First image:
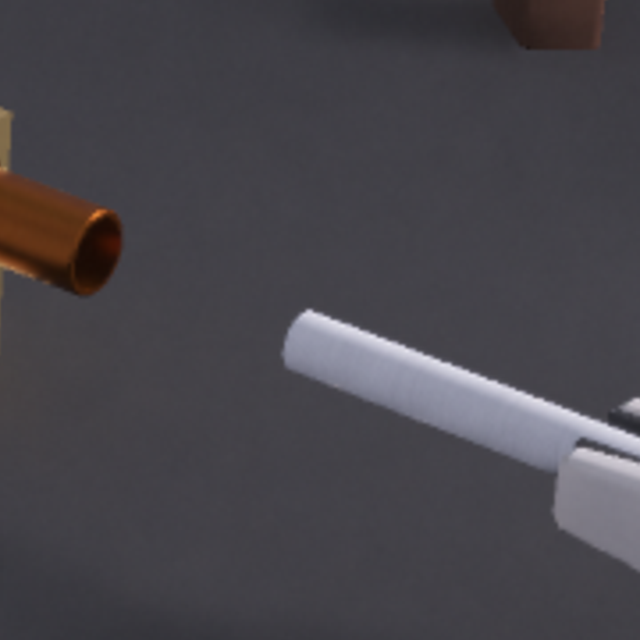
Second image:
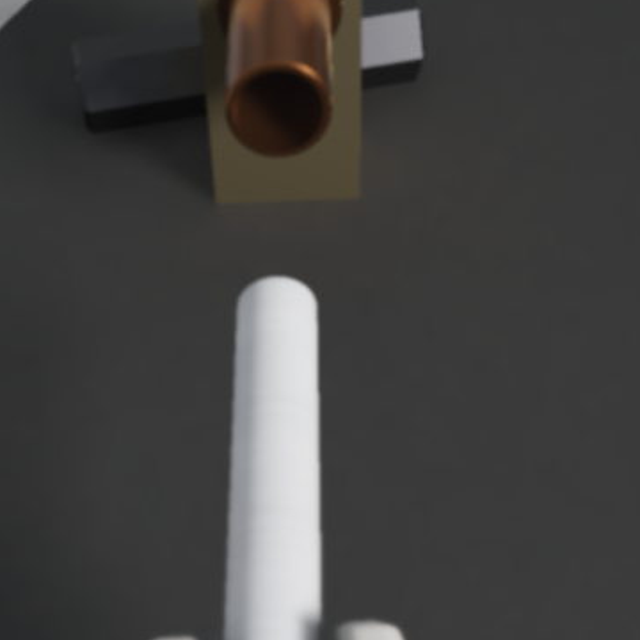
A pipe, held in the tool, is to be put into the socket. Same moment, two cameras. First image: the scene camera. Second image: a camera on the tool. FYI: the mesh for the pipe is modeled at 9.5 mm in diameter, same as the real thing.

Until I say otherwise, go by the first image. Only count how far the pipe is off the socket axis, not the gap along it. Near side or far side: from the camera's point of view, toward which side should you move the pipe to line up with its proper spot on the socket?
Near side

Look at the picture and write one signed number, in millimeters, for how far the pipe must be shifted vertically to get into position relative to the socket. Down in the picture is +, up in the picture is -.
-1.2 mm
